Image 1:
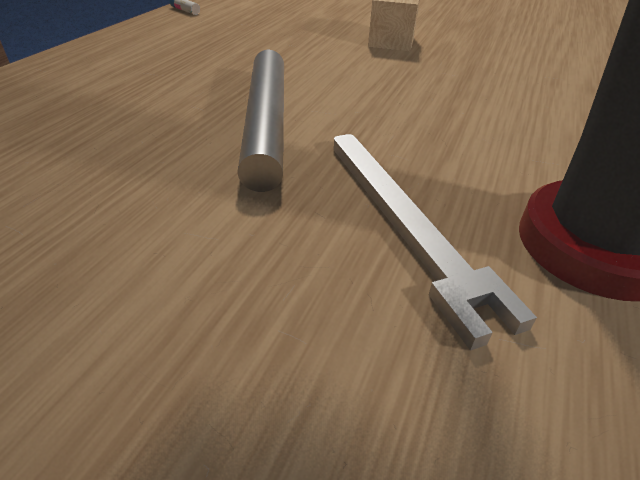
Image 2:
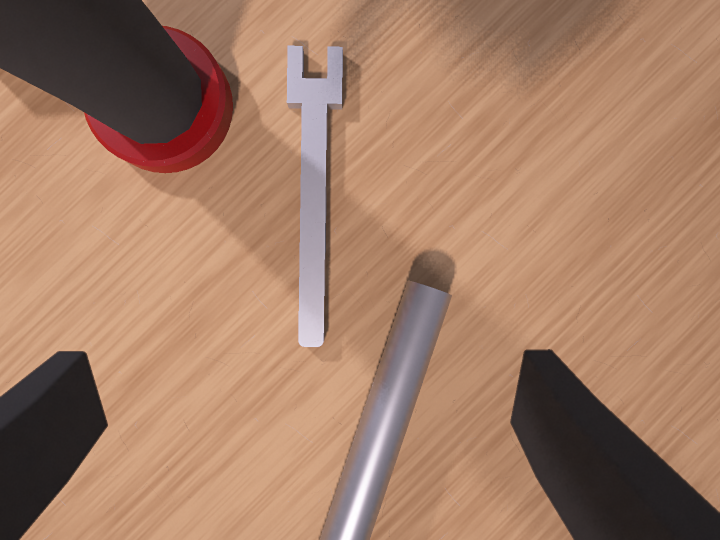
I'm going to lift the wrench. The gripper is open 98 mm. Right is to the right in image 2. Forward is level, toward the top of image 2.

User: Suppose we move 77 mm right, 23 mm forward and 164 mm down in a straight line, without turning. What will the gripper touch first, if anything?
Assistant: Nothing
